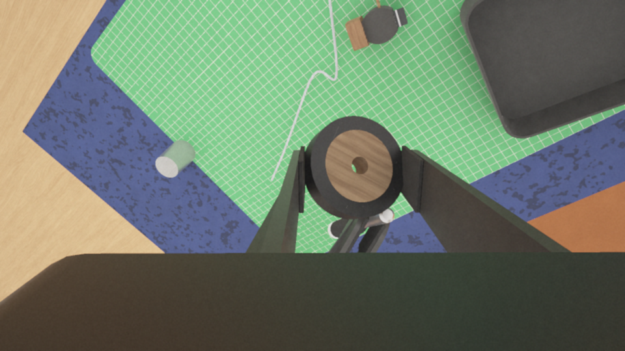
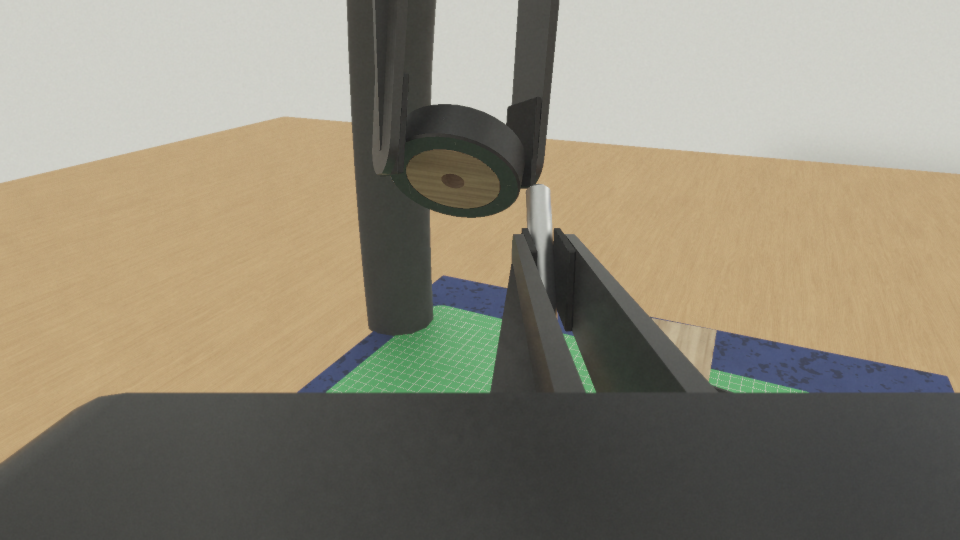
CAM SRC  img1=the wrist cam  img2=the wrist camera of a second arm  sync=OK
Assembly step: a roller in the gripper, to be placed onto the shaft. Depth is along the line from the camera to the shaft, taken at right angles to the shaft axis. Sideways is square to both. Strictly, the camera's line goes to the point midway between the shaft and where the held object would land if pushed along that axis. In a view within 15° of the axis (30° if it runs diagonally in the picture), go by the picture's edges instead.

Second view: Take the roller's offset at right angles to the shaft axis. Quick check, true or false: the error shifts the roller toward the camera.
False
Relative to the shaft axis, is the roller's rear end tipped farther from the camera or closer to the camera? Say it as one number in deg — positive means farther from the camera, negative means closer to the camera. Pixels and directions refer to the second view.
4
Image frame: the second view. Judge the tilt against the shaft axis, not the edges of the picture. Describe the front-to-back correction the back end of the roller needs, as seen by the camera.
Leaning toward the camera
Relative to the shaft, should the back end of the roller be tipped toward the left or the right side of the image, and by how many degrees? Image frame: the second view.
Toward the left side, 10 degrees
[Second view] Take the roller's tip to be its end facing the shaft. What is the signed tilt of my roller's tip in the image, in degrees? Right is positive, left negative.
-10°
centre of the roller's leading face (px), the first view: (348, 170)
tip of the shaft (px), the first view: (387, 214)
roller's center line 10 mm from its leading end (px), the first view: (356, 166)
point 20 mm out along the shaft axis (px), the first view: (401, 210)
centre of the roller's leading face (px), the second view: (452, 181)
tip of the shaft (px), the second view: (537, 188)
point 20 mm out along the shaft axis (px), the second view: (535, 139)
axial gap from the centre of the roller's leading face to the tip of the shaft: 0.009 m
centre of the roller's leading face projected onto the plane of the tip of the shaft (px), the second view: (452, 202)
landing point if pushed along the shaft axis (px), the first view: (344, 174)
